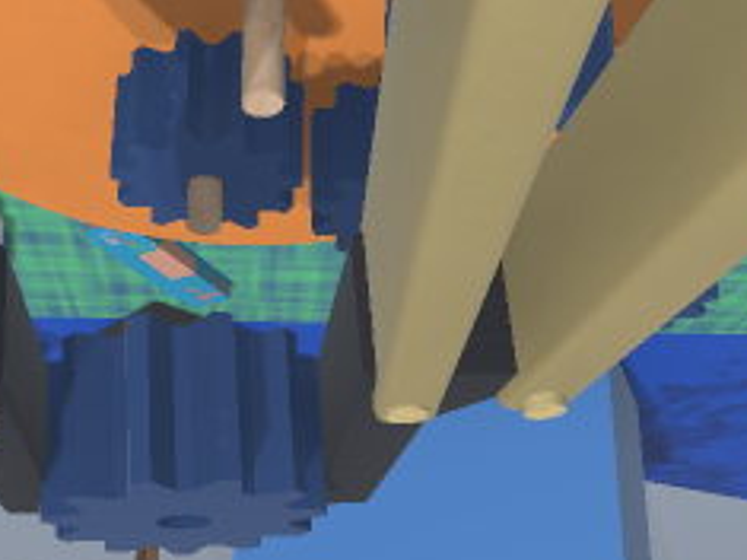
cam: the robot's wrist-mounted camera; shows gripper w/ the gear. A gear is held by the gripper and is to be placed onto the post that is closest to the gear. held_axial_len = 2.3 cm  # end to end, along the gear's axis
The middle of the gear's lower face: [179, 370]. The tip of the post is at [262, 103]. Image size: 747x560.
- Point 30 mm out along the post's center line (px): [257, 266]
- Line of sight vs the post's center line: 54.8 deg
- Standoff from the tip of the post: 50 mm
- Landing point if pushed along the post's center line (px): [194, 82]
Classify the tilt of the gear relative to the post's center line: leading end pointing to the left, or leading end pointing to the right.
Left
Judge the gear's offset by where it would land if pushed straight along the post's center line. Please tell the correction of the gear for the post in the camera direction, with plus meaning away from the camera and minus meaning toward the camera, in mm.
+5 mm
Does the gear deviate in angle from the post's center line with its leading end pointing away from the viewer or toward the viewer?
Away
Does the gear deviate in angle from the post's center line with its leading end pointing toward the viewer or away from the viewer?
Away
